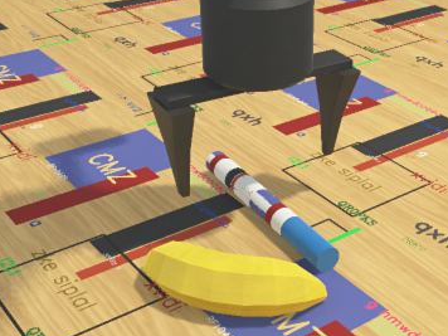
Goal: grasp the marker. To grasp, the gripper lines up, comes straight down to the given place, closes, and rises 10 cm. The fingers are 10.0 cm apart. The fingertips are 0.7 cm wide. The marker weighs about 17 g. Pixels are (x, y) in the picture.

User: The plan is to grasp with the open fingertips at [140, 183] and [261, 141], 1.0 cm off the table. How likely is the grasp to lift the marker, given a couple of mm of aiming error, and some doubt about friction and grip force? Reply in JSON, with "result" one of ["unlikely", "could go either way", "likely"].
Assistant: {"result": "could go either way"}
